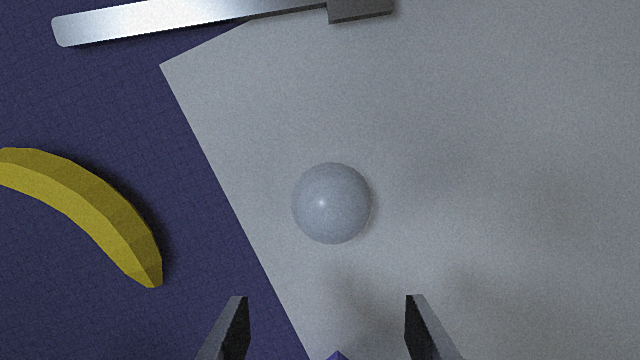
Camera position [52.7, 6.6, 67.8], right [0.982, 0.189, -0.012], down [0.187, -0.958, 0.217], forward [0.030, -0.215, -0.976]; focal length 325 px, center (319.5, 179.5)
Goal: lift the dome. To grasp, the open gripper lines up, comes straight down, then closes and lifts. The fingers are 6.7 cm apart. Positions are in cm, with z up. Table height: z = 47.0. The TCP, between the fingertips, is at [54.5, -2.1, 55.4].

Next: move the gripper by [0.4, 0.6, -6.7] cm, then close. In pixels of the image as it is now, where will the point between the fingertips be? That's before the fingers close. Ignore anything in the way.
[333, 243]

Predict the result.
It slips out of the fingers as they lift.

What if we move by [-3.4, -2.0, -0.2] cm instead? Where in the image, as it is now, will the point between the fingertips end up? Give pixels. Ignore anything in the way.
[243, 338]

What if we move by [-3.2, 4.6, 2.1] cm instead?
[261, 221]
